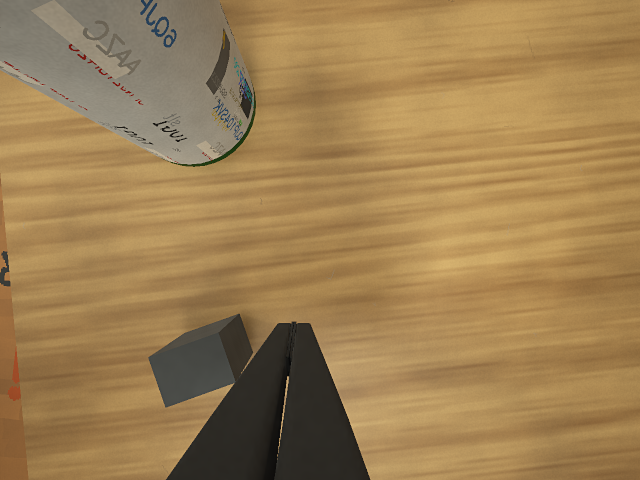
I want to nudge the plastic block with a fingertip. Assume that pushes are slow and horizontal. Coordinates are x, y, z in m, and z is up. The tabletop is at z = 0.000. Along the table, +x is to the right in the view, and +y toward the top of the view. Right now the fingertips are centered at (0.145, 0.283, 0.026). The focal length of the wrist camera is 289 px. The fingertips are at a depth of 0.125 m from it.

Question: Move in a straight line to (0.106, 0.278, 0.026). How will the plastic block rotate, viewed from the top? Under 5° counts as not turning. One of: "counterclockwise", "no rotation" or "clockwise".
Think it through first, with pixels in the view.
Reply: The push goes from (294, 329) to (202, 343).
In the view, it goes mostly left.
The center of mass is at (207, 354). Projected to the push's height, it's at (198, 363).
The push's line passes above the center of mass.
Pushing left, above the center of mass, turns it counterclockwise.
Answer: counterclockwise

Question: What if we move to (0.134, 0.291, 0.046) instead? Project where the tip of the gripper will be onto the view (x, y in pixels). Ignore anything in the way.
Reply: (259, 324)

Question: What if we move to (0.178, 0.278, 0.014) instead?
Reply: (364, 334)

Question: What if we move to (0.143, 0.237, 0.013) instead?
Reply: (290, 420)
